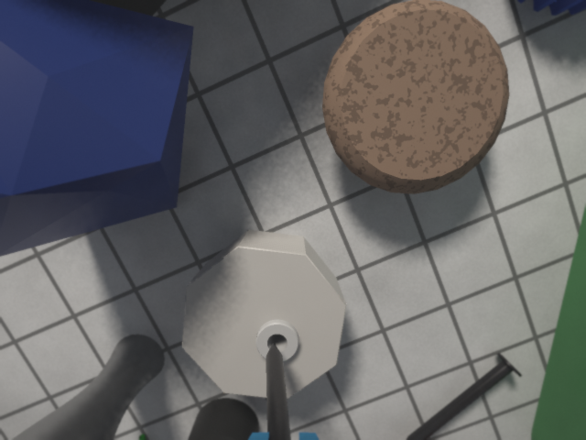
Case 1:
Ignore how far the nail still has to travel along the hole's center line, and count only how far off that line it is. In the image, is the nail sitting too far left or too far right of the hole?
Left

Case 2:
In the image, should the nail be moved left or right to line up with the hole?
Right

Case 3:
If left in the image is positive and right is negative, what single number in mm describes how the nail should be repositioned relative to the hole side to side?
-1 mm

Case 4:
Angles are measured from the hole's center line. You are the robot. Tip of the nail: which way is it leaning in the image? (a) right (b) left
b

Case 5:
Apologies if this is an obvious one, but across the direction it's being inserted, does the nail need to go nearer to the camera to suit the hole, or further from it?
further

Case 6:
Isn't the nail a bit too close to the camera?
Yes
